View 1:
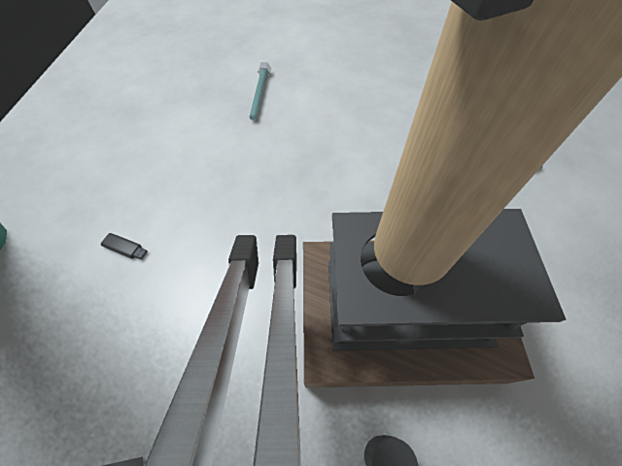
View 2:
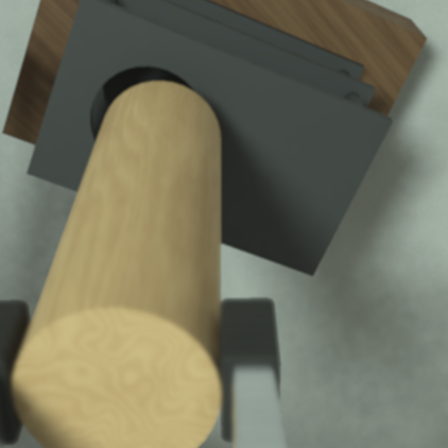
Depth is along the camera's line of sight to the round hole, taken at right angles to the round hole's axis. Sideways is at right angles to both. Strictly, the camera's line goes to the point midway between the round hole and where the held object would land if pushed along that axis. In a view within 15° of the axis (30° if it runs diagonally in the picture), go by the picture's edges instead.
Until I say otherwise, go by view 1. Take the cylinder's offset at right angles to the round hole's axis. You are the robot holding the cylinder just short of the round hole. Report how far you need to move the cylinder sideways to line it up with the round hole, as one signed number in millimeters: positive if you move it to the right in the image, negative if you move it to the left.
-3.1 mm
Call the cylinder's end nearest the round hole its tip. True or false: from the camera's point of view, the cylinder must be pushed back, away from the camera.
False
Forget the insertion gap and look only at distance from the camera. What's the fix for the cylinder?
Move it toward the camera.
